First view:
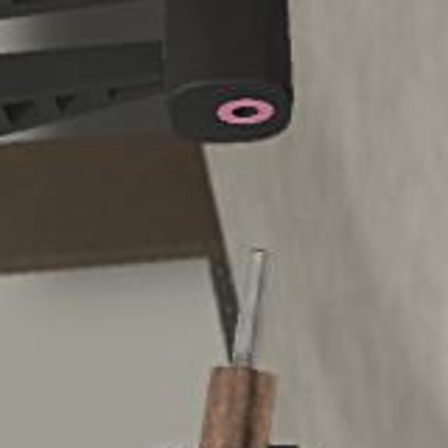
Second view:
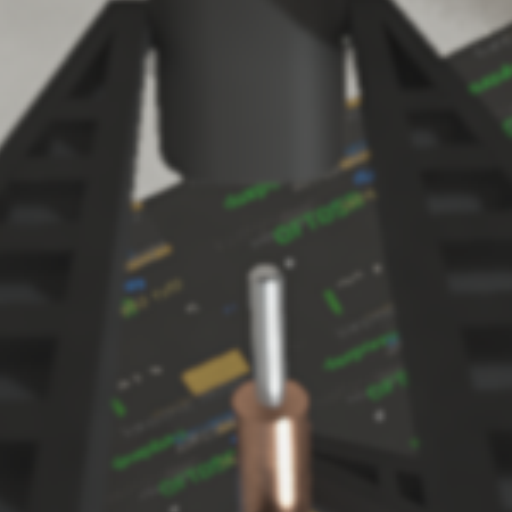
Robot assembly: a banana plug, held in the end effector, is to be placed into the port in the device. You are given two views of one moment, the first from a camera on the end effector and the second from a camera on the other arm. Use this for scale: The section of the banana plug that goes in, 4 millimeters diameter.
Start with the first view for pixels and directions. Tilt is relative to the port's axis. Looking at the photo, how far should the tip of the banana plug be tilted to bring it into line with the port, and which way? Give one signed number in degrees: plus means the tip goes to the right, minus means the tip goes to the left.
-10°
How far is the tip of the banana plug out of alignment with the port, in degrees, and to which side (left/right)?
10 degrees, right
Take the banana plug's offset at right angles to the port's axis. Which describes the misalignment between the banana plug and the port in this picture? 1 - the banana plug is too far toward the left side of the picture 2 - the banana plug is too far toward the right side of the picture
2
